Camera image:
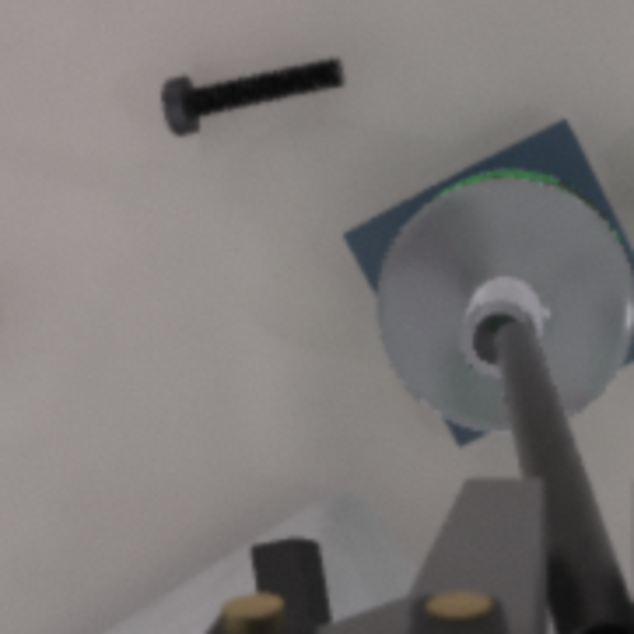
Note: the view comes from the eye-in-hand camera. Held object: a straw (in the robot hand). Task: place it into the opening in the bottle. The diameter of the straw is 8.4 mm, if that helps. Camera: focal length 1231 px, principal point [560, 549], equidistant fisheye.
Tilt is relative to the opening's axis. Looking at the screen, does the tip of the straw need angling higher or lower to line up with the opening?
Lower
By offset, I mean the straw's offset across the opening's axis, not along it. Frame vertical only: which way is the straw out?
Toward the top
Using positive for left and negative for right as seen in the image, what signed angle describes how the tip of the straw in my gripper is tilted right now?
5°
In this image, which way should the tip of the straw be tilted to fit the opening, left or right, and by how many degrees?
Right, 5 degrees
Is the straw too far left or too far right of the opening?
right
